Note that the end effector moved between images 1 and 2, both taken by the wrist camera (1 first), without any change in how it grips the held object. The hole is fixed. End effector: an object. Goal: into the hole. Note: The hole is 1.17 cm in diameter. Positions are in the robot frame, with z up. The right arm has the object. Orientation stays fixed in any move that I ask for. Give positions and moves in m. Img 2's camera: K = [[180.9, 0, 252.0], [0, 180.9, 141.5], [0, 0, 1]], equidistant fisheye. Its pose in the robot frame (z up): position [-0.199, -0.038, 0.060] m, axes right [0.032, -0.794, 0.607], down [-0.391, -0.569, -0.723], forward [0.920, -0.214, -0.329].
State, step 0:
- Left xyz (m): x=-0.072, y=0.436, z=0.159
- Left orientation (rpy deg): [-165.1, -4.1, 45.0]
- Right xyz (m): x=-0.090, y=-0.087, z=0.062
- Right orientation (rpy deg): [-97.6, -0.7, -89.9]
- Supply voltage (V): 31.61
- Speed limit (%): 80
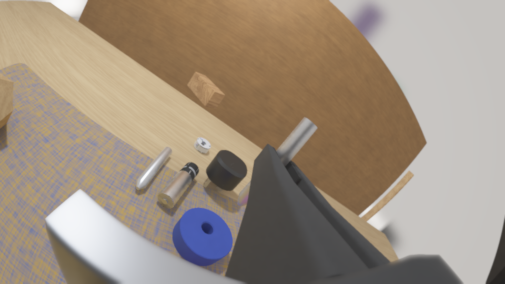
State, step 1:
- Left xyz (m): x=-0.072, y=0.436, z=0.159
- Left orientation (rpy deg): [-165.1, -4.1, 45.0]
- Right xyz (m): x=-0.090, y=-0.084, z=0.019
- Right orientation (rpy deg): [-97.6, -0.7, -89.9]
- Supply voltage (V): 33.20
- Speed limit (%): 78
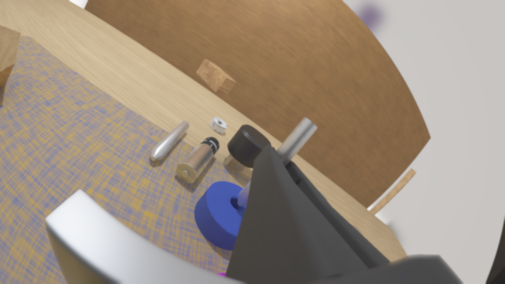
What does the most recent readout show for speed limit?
78%
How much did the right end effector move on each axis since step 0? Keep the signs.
x=0.000, y=0.003, z=-0.043
